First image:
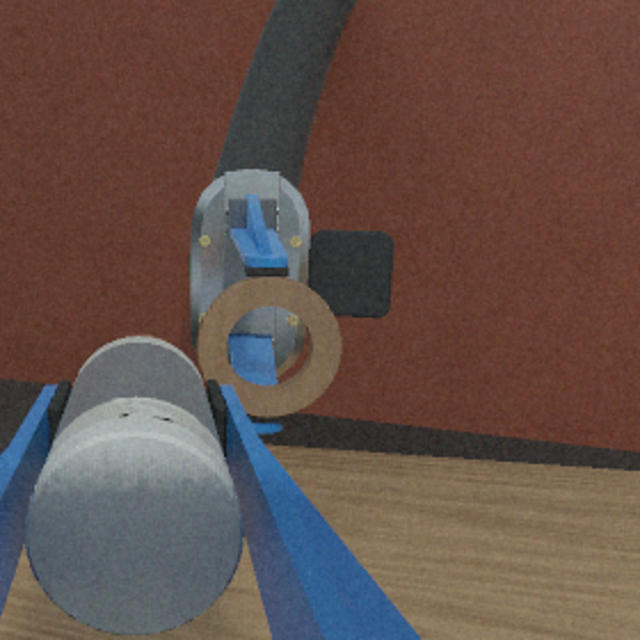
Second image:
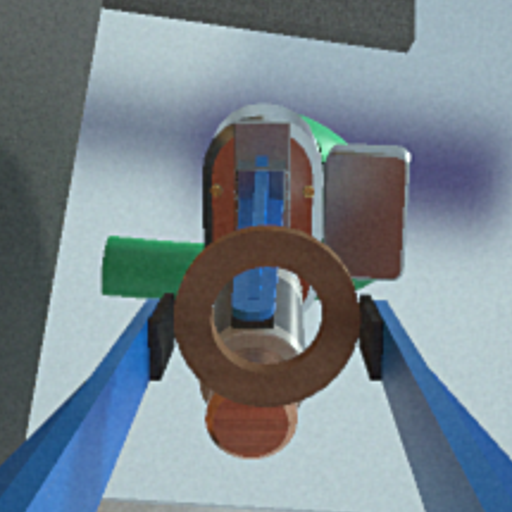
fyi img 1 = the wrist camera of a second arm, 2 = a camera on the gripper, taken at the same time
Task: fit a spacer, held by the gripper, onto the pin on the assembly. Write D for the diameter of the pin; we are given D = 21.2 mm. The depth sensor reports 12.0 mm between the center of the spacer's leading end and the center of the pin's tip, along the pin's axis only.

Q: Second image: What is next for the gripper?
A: Tilt the spacer's back end 3° away from the viewer, pivoting on its leading end. Move the spacer 2.3 mm to the left and 32.5 mm away from the viewer. Then push it straight on.
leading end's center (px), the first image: [269, 348]
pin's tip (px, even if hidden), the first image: [139, 376]
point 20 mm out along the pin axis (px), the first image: [140, 356]
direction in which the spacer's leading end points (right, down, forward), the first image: [-0.05, 0.17, -0.98]
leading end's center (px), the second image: [267, 312]
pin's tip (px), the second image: [251, 424]
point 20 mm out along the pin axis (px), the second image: [247, 478]
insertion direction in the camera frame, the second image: [-0.03, -0.27, 0.96]
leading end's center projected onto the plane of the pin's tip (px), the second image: [268, 290]
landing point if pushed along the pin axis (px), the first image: [277, 360]
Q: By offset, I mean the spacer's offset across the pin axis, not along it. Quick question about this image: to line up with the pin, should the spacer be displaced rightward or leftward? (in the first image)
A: It should be displaced leftward.
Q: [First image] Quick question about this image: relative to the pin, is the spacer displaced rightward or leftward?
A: It's displaced rightward.
